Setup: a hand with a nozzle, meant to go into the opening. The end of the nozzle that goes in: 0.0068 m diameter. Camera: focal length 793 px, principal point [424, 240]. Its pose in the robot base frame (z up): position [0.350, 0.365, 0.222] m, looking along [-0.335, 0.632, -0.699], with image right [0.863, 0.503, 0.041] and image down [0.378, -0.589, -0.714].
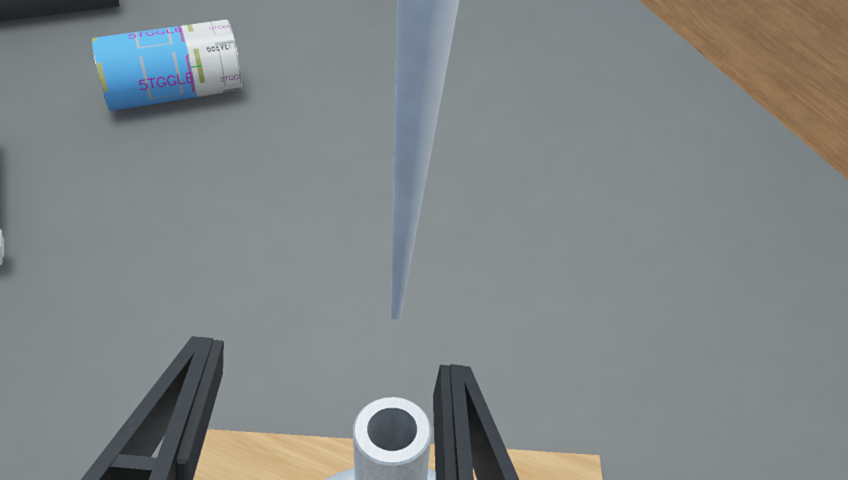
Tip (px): [395, 315]
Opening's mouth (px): [392, 428]
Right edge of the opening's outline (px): [417, 429]
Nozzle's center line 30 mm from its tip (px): [415, 118]
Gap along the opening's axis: 0.033 m
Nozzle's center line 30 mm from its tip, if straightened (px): [400, 130]
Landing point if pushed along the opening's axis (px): [392, 450]
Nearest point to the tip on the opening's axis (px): [395, 292]
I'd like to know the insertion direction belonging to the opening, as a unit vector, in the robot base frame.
[0.00, 0.00, -1.00]
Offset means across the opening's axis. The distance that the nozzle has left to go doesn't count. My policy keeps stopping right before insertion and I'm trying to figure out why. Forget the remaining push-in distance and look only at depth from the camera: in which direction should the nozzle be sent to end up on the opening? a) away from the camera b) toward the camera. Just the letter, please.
a
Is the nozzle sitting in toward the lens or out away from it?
in
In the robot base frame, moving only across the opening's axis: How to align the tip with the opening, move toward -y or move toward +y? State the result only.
+y
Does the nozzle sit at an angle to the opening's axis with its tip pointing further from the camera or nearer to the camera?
Nearer
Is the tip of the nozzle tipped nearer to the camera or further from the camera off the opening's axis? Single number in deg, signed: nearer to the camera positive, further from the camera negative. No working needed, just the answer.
5
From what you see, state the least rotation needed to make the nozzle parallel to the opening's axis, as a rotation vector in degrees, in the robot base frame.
[6, 0, 0]
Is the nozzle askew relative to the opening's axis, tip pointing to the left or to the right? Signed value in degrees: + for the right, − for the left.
-3
